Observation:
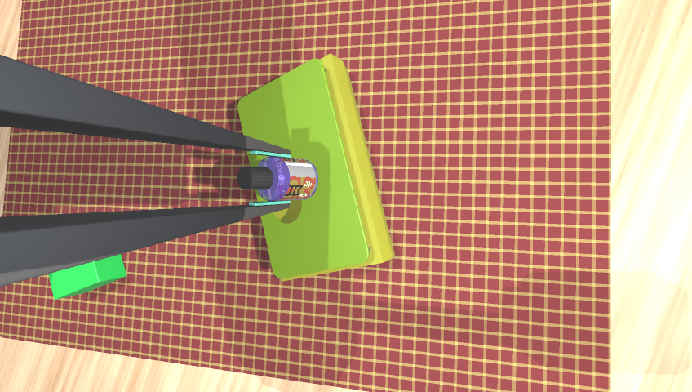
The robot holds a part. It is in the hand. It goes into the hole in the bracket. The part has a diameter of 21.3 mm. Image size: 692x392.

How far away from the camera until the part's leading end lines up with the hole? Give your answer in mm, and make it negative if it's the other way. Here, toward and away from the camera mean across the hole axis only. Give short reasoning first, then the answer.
Leading end at (306,179), hole at (285,204)
Gap along the axis ≈ 10.3 mm
Pushed straight in, it lands at (316,180)
Its miss has a component of 31.1 px towards the camera
Scale that way ≈ 1.41 px/mm
Offset = 31.1 / 1.41 = 22.1 mm
Answer: 22.1

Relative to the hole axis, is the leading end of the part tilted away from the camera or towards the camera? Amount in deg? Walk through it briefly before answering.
If it were straight, the part would be seen about 35° from end-on
It's seen about 44° from end-on
Its back end leans 44 - 35 = 9° away from the camera, so its leading end points towards the camera
Answer: 9° towards

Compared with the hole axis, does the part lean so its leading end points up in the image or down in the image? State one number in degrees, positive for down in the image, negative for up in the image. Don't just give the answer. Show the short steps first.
Leading end at (306,179)
30 mm back along its center line: (260,178)
If it were straight, that would be at (268,178)
The difference has a component of 0.1 px up in the image
At about 2.17 px/mm, that's 0.1 / 2.17 = 0.0 mm
Its back end leans asin(0.0 / 30) = 0° that way
Answer: 0

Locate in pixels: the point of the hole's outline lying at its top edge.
(285,184)

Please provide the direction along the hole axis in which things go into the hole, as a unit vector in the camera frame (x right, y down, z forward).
[0.48, -0.02, 0.88]

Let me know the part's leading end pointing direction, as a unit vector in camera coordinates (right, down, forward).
[0.61, -0.02, 0.79]
